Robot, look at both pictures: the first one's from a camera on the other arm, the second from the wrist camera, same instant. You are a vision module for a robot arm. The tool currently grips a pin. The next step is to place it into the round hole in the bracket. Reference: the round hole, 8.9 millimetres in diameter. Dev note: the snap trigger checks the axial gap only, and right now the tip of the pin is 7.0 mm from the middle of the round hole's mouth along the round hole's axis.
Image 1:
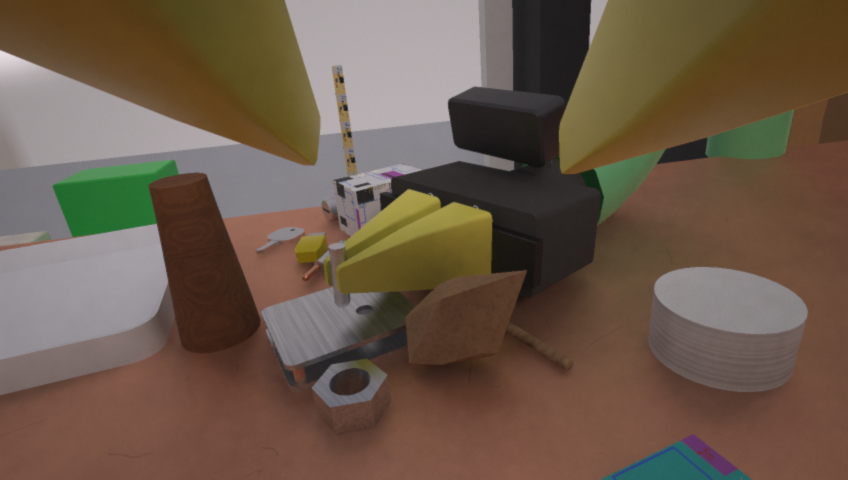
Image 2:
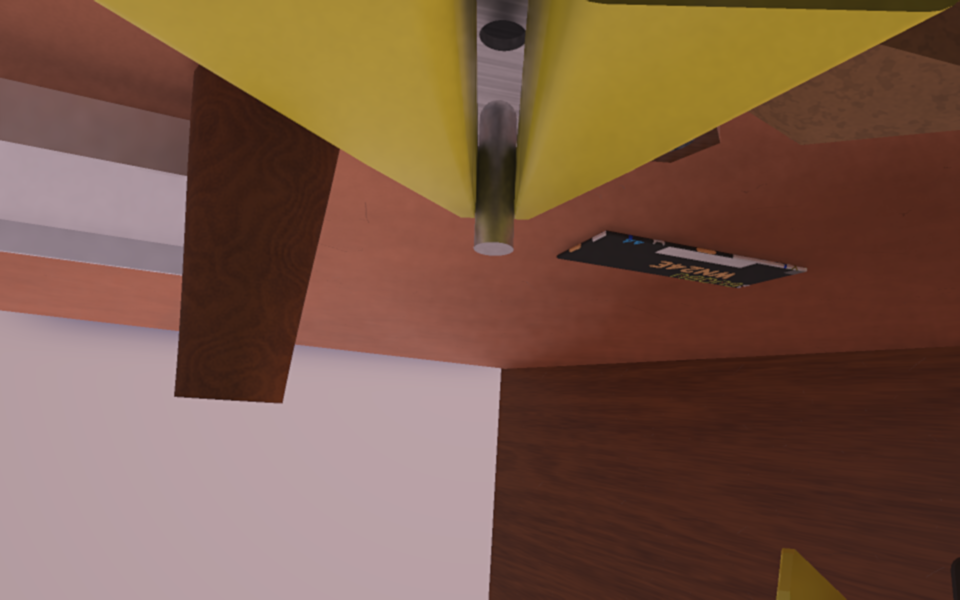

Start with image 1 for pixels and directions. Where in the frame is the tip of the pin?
[343, 306]

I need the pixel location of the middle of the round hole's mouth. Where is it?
[364, 309]

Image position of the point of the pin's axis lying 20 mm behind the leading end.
[339, 268]

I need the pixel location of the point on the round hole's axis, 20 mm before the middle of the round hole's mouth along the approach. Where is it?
[359, 273]

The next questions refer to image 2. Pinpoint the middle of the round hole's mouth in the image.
[503, 36]

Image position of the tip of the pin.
[498, 103]

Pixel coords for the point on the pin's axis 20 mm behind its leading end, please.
[495, 195]

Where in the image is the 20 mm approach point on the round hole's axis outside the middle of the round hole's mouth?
[497, 136]

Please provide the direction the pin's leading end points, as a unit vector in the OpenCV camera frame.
[0.04, -0.97, 0.25]

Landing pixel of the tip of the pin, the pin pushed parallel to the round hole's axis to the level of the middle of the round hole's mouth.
[500, 72]

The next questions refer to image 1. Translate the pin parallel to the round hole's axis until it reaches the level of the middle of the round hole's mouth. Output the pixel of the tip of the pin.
[345, 319]

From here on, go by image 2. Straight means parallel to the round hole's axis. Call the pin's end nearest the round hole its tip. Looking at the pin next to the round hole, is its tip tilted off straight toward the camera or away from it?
Its tip is tilted off away from the camera.

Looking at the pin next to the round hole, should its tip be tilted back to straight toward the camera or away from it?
Its tip should be tilted back toward the camera.

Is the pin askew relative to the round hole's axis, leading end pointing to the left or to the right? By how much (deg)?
left, 1.3°

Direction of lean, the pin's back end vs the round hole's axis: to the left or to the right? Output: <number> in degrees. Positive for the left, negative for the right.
-1.3

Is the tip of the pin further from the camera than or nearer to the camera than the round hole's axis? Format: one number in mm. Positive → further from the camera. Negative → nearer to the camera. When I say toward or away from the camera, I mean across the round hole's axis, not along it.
11.3

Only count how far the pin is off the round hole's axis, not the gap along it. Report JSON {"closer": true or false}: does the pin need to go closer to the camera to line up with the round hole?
{"closer": true}

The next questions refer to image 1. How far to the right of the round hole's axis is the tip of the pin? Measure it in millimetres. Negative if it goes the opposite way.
-9.9

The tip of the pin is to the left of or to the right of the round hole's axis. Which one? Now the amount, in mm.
left, 9.9 mm

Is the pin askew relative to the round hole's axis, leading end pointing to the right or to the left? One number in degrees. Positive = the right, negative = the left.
-3.4

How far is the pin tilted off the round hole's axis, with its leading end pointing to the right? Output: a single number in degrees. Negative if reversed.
-3.4

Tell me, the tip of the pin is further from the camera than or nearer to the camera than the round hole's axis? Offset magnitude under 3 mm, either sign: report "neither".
nearer

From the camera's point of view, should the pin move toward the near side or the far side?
Toward the far side.
